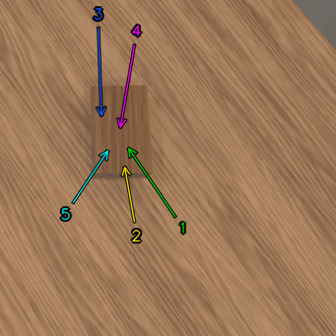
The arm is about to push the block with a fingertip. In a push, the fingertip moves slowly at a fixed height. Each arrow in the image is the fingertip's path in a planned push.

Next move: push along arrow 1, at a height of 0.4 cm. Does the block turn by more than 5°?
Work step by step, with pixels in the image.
The push goes from (175, 216) to (128, 148).
In the image, it goes mostly up.
The center of mass is at (119, 132).
The push's line passes through the center of mass.
Pushing up, through the center of mass, slides it with almost no turn.
Answer: No.
